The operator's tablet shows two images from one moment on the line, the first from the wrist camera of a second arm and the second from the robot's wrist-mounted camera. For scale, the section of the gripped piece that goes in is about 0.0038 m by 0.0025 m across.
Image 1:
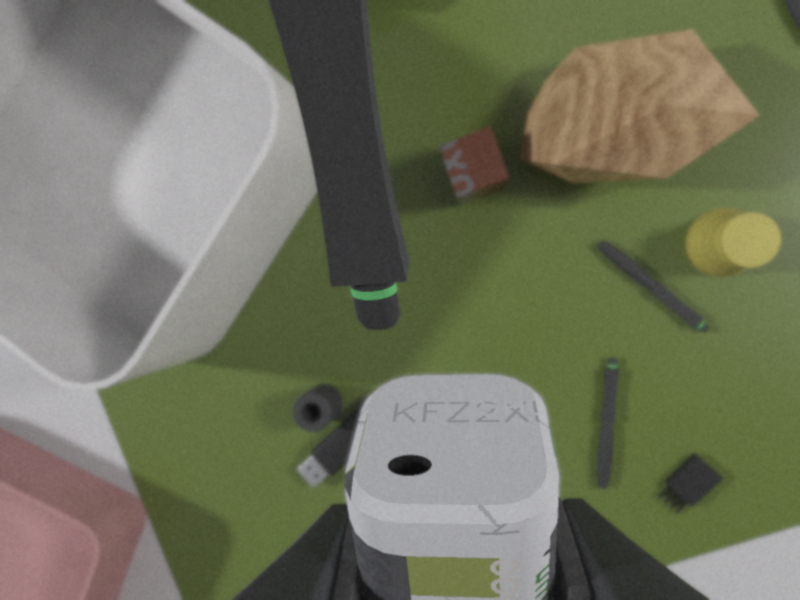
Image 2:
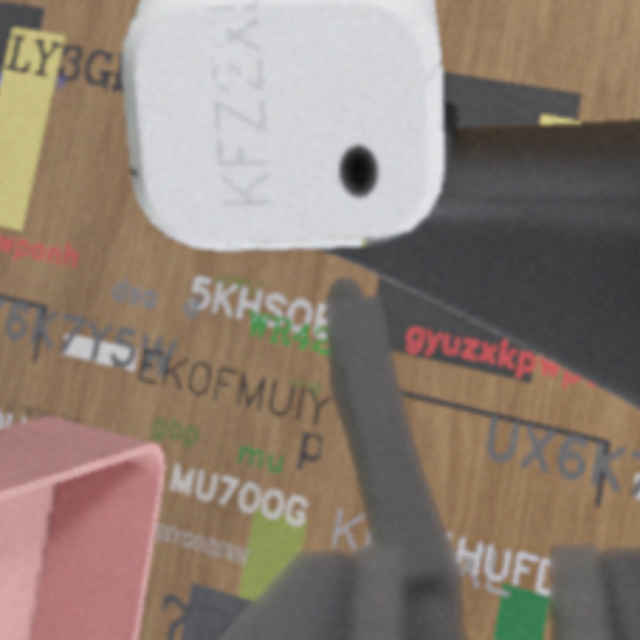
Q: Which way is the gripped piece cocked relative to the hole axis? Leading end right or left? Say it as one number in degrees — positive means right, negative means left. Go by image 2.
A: -8
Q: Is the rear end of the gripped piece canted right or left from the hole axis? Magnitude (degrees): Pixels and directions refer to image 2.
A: right, 8°
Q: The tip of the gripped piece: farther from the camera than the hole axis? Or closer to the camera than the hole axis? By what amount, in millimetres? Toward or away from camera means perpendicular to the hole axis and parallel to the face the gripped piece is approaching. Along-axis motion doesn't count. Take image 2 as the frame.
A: farther, 1.5 mm
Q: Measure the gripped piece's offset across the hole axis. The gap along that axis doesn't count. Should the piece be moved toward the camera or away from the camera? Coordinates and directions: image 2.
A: toward the camera
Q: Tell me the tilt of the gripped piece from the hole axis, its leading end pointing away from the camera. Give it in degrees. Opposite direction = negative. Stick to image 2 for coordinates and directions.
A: -1
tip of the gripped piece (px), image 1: [380, 323]
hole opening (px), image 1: [409, 465]
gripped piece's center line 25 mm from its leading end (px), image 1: [321, 12]
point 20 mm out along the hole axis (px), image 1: [390, 279]
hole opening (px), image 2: [358, 171]
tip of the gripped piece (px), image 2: [343, 297]
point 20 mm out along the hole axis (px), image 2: [357, 314]
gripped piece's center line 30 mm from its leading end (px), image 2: [428, 633]
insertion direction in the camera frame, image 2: [0.00, -0.33, 0.94]
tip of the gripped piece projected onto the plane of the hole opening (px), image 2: [346, 190]
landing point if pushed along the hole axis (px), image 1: [395, 458]
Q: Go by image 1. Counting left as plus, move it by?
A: -1.3 mm
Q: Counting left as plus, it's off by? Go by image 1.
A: 1.3 mm
